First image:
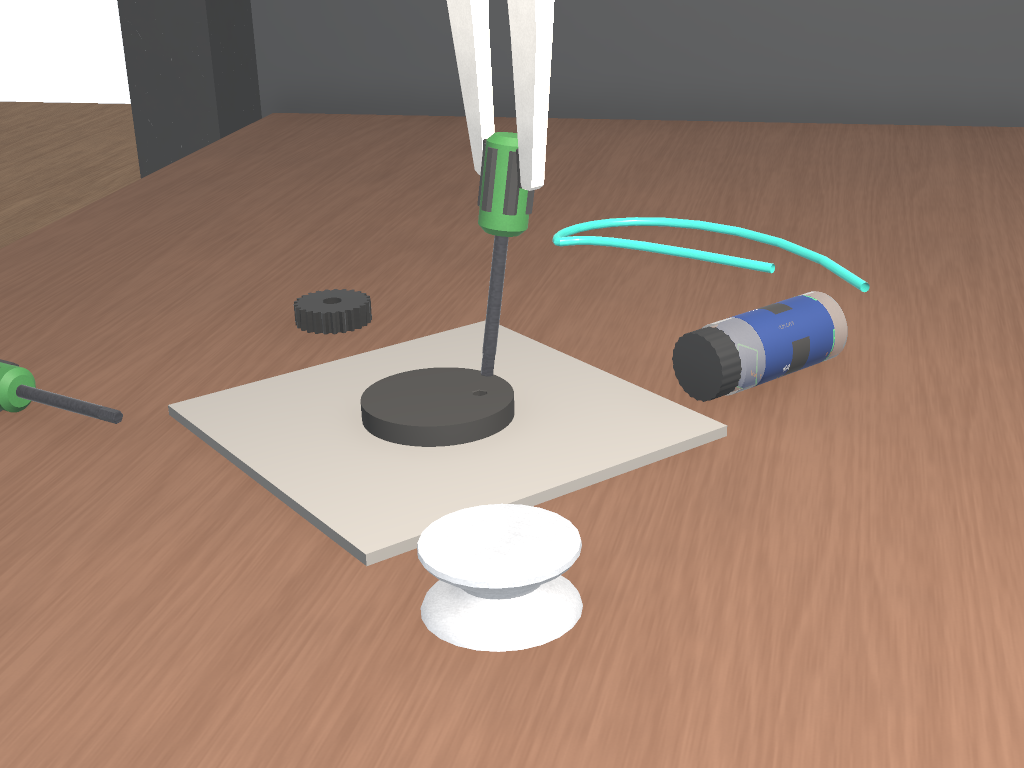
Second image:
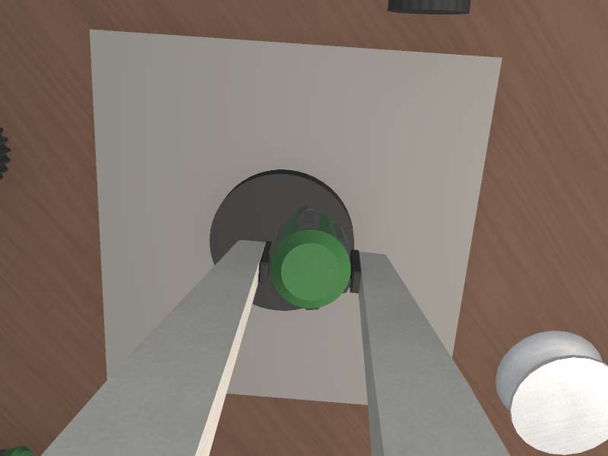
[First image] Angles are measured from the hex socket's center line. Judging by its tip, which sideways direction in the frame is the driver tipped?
Left
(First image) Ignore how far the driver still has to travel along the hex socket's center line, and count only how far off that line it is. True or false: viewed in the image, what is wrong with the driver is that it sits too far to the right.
True
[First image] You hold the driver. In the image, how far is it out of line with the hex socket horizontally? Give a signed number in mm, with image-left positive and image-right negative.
-3.4 mm
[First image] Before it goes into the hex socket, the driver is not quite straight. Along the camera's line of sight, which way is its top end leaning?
Away from the camera
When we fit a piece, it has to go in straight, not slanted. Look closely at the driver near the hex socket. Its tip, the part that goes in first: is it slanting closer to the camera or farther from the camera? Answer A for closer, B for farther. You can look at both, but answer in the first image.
A
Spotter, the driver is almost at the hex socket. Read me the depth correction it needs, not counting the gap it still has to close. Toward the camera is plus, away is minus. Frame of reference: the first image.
-0.7 mm
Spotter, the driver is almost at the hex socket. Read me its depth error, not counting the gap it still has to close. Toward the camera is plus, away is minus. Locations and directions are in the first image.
+0.7 mm
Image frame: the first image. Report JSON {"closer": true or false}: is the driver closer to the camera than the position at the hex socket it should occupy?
{"closer": true}
